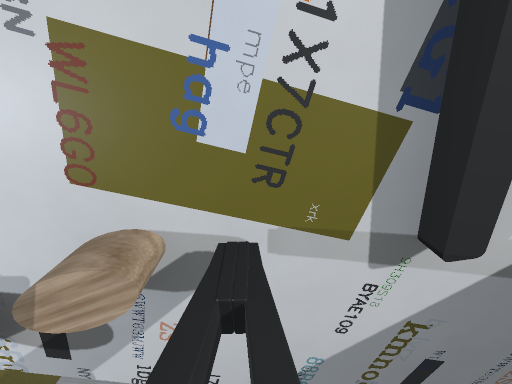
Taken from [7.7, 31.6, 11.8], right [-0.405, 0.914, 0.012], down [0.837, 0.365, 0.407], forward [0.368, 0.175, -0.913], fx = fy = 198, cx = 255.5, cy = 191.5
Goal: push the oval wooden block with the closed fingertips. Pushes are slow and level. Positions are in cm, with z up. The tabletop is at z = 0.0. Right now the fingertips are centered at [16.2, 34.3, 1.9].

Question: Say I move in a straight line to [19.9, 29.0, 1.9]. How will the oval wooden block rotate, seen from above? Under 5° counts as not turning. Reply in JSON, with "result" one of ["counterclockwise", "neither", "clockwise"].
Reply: {"result": "neither"}
